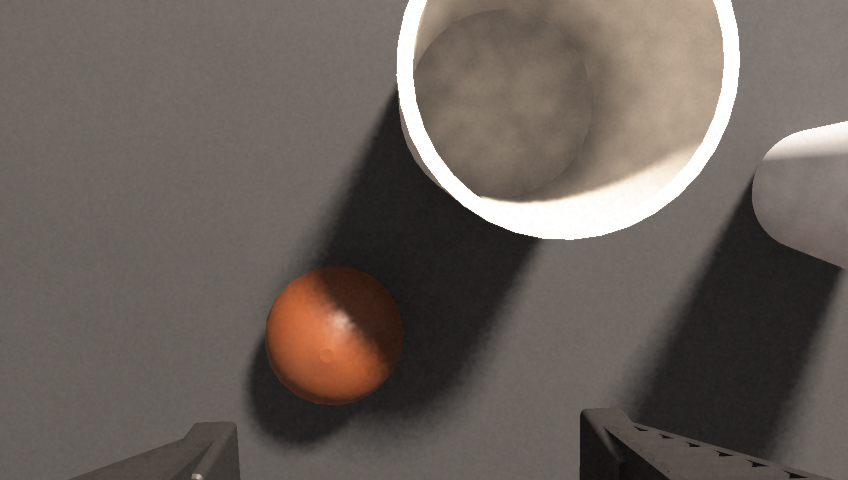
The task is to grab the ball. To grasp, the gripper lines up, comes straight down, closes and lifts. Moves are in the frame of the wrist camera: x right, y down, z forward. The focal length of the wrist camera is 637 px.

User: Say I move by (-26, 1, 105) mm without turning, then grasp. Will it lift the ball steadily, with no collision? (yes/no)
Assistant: yes
